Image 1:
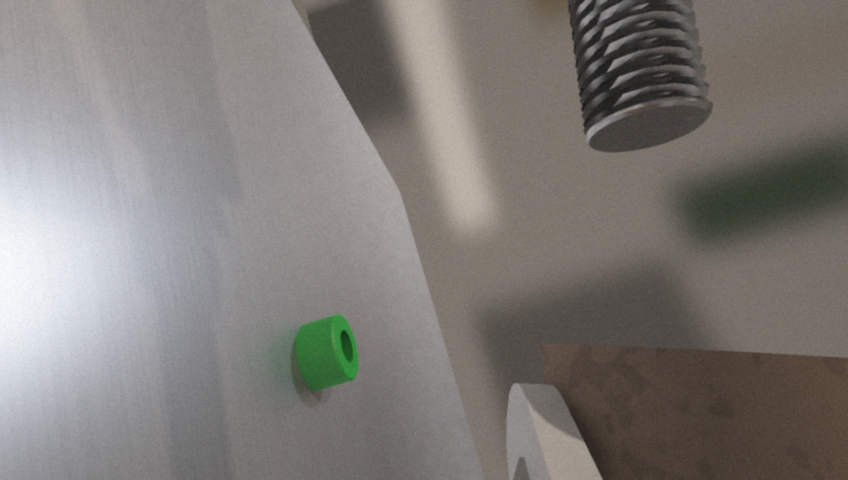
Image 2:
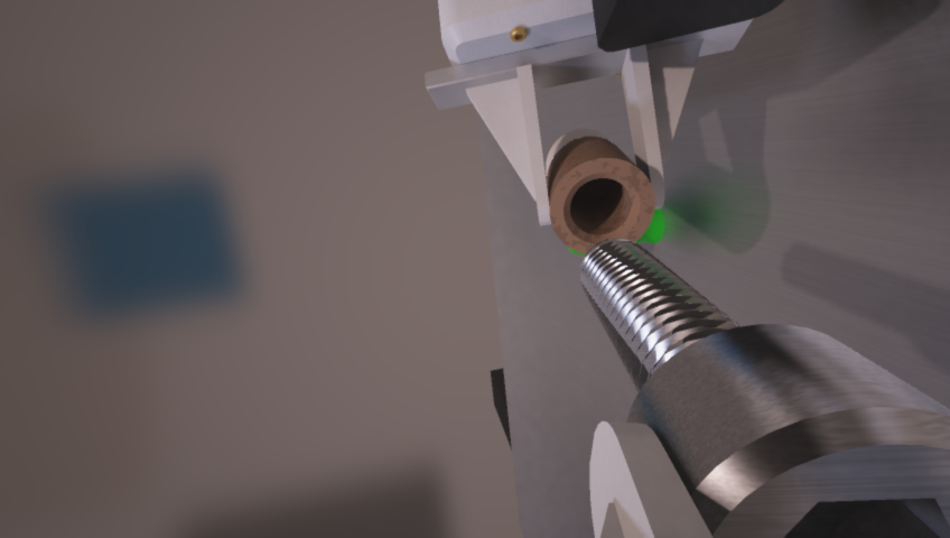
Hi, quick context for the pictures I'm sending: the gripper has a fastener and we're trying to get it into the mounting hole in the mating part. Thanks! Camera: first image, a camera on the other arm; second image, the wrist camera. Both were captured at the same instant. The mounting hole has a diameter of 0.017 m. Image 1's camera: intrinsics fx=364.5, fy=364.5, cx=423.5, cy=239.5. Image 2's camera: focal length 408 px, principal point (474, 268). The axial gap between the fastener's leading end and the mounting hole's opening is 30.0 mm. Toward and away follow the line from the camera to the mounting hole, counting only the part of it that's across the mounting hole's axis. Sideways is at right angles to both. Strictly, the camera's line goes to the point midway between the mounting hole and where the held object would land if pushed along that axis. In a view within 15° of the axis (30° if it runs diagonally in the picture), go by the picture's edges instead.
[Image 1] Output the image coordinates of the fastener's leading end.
(644, 132)

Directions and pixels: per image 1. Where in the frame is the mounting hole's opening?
(683, 352)

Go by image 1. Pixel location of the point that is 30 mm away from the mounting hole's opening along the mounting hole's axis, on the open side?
(651, 113)

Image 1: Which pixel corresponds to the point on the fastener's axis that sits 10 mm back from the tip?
(634, 68)

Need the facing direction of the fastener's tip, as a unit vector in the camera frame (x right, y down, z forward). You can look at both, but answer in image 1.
[0.05, 0.99, -0.16]

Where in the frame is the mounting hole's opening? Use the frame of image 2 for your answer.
(601, 209)

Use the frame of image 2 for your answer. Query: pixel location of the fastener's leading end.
(614, 270)

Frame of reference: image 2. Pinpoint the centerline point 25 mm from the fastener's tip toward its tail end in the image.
(654, 319)

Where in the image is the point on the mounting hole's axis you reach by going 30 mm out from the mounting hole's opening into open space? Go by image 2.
(620, 252)

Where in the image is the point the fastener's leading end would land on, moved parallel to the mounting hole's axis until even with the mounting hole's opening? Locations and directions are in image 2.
(596, 224)

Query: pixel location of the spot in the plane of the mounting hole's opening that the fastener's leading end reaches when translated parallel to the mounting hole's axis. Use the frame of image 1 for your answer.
(671, 352)

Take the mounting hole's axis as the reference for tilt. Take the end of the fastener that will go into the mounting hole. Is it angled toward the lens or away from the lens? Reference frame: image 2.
Away from the lens

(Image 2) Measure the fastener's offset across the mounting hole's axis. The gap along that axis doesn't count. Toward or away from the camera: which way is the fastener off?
Away from the camera

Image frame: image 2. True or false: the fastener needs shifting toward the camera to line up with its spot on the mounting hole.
True

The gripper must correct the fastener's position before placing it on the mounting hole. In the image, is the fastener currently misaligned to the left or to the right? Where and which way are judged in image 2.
To the left

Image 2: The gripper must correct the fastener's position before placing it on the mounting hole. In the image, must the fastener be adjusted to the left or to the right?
To the right

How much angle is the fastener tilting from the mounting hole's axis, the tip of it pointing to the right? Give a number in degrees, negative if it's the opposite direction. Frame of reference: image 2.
-7.6

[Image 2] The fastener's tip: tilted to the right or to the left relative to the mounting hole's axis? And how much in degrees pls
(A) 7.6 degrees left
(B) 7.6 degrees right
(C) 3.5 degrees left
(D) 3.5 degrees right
A

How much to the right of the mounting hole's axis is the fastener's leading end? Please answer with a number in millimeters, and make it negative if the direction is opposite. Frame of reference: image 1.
-1.1

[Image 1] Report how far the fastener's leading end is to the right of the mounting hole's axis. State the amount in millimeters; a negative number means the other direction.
-1.1
